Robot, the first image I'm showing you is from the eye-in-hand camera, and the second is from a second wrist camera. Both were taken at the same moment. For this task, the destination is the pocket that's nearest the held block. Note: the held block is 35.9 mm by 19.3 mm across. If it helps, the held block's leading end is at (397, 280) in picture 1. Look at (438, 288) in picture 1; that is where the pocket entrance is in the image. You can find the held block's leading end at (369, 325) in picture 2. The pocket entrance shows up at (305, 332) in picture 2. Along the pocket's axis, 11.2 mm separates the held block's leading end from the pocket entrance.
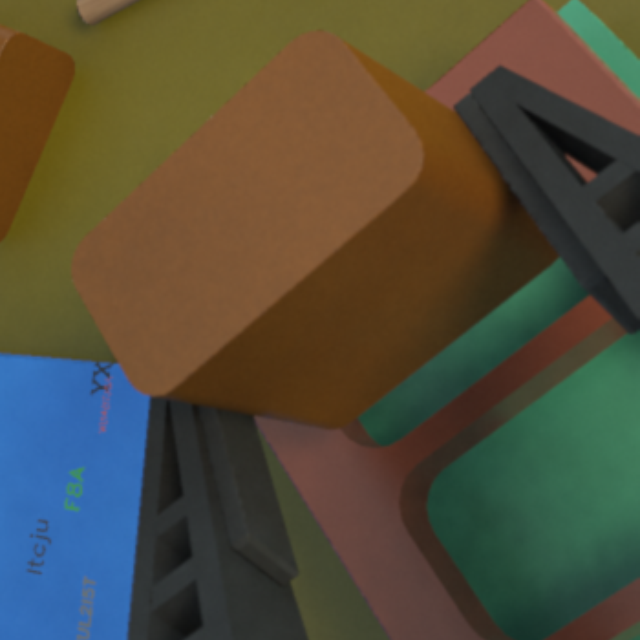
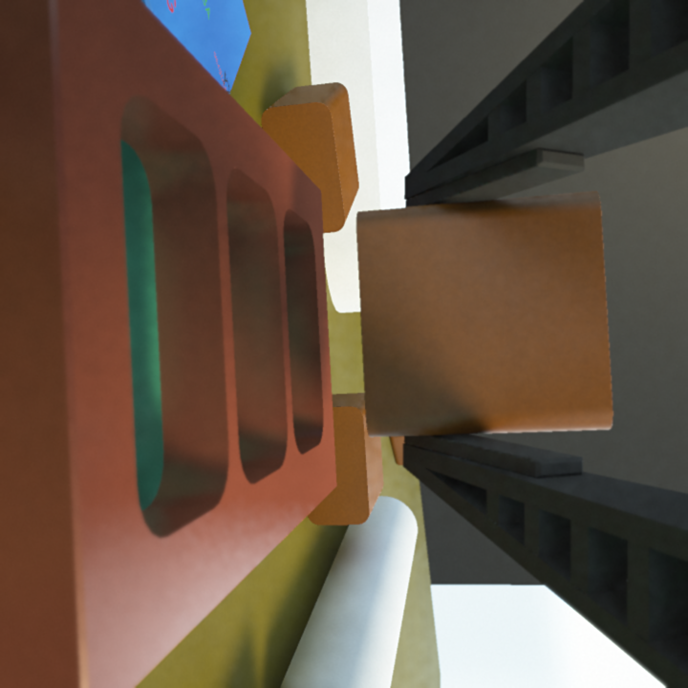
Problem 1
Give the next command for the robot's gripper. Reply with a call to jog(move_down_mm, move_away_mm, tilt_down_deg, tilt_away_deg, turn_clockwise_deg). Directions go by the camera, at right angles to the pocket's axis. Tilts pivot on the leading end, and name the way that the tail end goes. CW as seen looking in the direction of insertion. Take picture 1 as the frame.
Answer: jog(-0.8, 0.3, 0, 0, 0)

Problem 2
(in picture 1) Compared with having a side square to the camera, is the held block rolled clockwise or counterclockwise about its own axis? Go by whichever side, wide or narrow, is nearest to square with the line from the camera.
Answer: Clockwise
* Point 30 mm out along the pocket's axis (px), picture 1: (319, 242)
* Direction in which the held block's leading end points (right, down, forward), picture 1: [0.65, 0.20, 0.73]
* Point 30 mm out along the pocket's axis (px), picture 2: (484, 321)
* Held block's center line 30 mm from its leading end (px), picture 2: (554, 314)
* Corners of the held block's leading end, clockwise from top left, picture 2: (354, 206), (371, 227), (381, 427), (366, 439)
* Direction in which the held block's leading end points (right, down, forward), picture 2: [-0.98, 0.05, 0.17]
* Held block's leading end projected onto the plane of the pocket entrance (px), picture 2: (304, 329)
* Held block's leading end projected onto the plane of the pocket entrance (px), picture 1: (438, 295)

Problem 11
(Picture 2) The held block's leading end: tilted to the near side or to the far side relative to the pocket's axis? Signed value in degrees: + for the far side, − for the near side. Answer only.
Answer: 0
